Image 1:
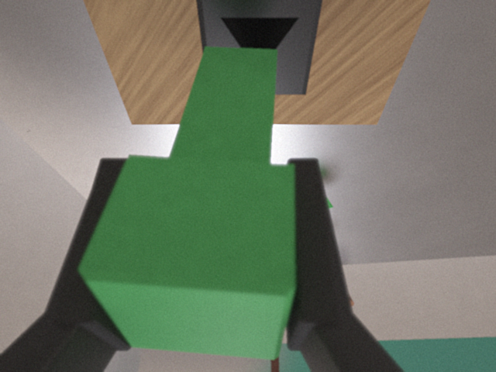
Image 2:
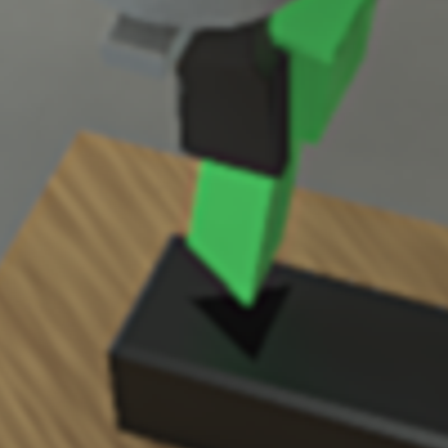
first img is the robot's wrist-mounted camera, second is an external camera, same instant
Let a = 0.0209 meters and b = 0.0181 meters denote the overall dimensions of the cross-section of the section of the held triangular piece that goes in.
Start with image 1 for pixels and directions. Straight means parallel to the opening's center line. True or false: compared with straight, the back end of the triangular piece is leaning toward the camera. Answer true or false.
true
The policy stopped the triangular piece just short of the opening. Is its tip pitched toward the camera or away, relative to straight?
Its tip is pitched away from the camera.
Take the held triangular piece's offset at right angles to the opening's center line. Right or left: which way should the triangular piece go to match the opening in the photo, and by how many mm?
Right, 5.5 mm
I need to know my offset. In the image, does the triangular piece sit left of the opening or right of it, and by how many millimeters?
Left of it, 5.5 mm
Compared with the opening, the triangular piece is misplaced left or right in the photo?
Left
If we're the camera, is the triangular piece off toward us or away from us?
away from us
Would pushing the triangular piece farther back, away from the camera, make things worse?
Yes
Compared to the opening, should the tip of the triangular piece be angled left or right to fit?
Left.
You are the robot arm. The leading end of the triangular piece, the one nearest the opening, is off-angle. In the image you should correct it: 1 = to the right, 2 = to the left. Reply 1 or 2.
2
